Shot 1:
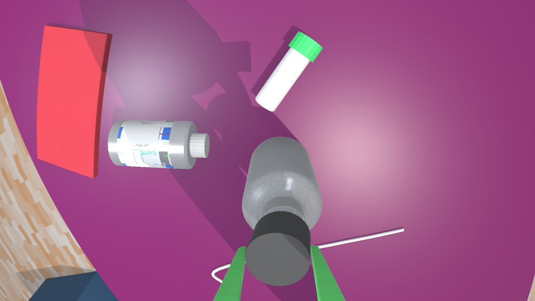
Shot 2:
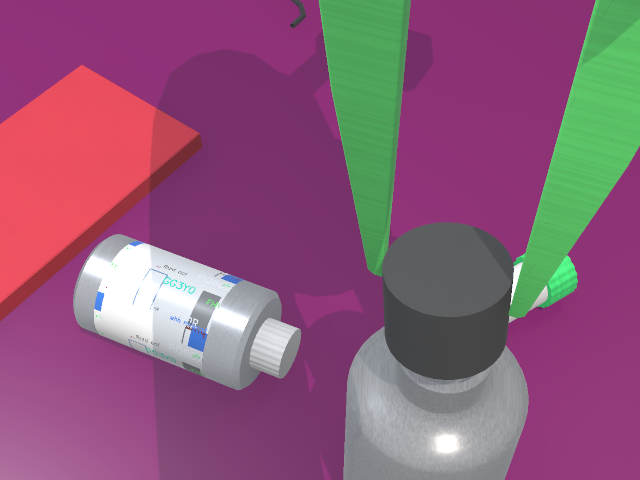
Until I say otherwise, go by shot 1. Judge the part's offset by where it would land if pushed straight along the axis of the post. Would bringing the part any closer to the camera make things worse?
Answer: No
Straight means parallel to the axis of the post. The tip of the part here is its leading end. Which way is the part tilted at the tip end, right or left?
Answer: Right
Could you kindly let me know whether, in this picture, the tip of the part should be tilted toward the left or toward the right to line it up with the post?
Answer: The tip should be tilted toward the left.
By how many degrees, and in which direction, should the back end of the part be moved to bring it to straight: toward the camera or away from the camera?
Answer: 5°, away from the camera
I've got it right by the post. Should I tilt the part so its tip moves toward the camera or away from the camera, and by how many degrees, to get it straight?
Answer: Tip toward the camera, 5°
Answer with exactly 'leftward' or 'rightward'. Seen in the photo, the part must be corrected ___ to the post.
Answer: rightward
